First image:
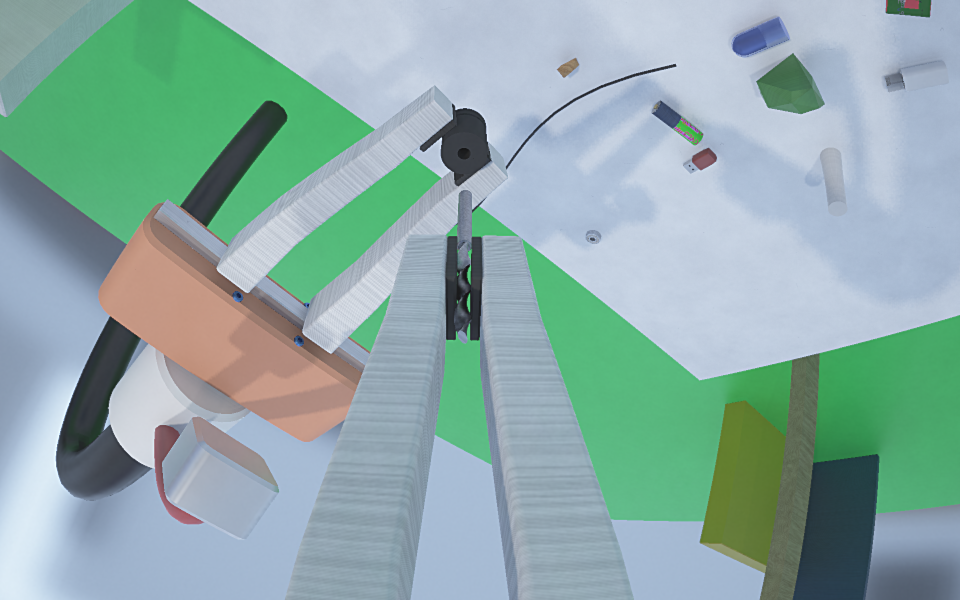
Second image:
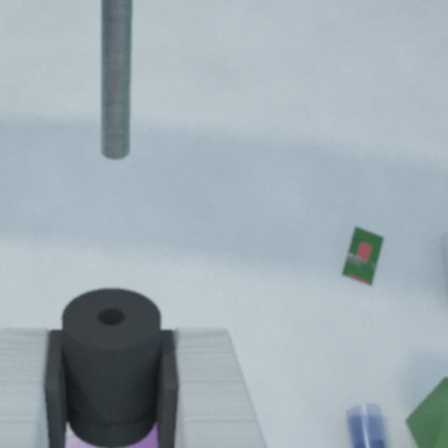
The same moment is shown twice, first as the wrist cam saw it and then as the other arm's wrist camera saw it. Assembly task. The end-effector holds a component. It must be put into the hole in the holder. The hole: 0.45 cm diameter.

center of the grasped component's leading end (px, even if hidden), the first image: (465, 195)
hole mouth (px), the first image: (464, 153)
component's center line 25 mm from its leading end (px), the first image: (464, 243)
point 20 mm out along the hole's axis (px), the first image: (463, 181)
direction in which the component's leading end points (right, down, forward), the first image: [-0.01, -0.66, 0.75]
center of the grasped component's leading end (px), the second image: (115, 155)
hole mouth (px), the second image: (111, 316)
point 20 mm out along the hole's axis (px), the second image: (111, 207)
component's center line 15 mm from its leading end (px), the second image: (116, 53)
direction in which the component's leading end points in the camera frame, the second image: [-0.02, 0.71, 0.70]
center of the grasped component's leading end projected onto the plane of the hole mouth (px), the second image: (114, 314)
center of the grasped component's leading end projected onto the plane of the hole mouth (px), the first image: (466, 153)

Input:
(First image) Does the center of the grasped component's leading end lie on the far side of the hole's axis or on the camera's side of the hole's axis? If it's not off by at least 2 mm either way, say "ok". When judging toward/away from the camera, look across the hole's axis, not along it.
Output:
ok

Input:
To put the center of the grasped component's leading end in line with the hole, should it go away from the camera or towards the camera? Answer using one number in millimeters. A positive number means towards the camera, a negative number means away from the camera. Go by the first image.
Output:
-0.1

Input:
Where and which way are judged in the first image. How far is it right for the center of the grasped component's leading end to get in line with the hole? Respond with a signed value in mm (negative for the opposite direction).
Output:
-0.8

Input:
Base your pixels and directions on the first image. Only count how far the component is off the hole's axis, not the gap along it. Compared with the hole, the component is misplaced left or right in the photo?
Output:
Right

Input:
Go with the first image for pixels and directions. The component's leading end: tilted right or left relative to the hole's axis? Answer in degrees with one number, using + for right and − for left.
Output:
0

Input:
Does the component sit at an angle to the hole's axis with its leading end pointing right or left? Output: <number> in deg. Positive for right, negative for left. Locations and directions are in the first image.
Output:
0
